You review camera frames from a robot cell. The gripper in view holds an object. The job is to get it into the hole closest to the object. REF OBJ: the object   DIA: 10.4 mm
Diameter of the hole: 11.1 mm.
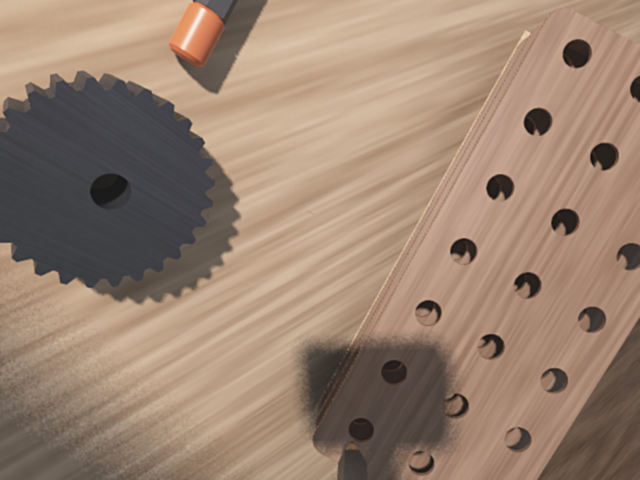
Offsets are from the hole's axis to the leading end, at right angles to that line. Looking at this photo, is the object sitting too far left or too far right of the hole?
It's sitting too far left.
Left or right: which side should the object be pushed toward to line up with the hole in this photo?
right
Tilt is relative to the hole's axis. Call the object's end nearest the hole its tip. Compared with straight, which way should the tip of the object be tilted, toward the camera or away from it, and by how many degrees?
Toward the camera, 8.1°
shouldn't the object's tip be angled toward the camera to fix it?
yes
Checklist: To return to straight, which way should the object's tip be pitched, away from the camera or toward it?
The tip should be pitched 8.1° toward the camera.
